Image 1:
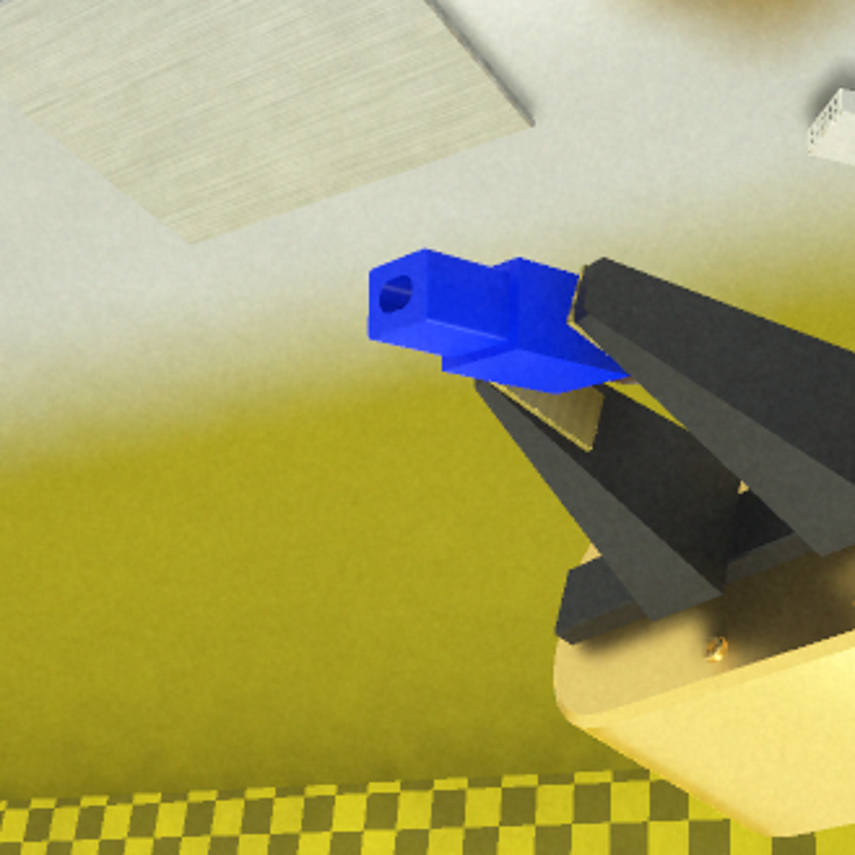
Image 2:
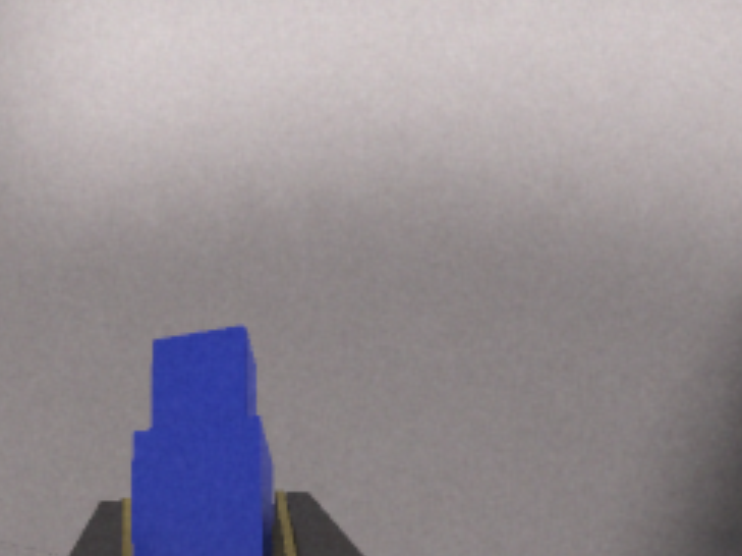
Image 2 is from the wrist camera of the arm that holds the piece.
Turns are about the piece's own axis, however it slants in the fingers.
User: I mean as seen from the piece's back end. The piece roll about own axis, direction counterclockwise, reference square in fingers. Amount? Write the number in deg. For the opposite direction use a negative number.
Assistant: 13
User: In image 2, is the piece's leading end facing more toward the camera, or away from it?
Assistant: away
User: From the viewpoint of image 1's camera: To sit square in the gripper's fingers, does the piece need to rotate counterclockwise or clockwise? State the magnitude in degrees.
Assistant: 13° counterclockwise
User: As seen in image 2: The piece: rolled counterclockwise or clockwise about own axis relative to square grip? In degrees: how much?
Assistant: 13° counterclockwise
